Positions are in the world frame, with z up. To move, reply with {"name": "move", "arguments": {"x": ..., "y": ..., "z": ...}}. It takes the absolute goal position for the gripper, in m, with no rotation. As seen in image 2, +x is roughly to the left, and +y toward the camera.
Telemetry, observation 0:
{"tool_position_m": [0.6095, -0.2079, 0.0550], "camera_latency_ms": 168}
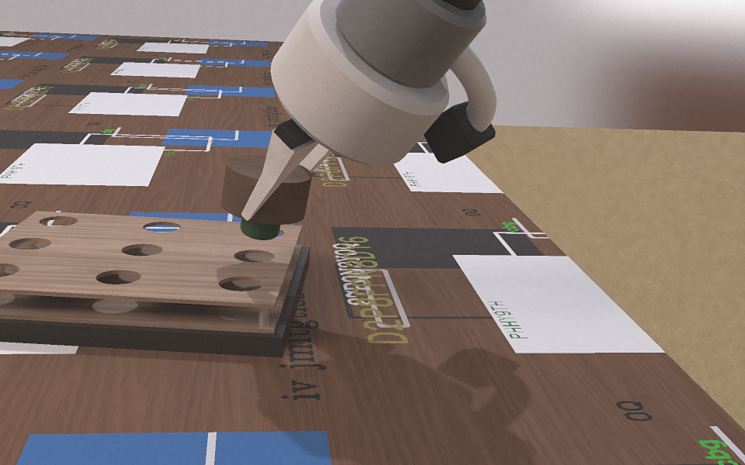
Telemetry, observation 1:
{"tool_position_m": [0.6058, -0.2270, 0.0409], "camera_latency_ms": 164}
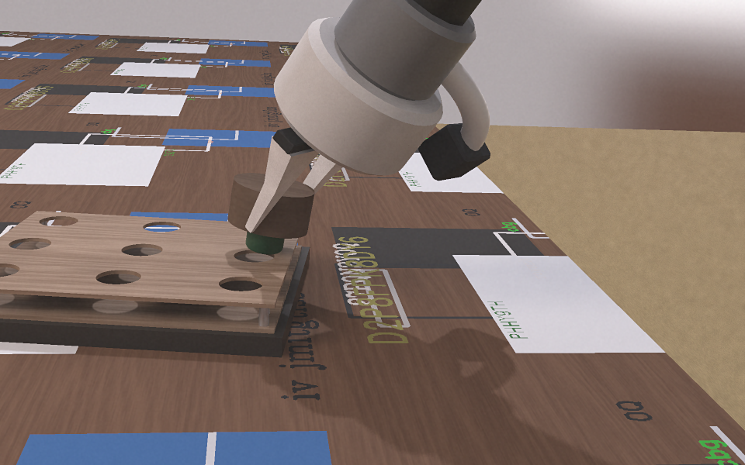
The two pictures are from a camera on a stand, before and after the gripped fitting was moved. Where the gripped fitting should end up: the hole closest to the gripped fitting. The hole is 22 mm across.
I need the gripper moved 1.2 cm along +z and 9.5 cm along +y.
{"name": "move", "arguments": {"x": 0.6058, "y": -0.1320, "z": 0.0529}}
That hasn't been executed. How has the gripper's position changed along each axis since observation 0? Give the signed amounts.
[-0.0037, -0.0191, -0.0141]
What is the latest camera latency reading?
164 ms
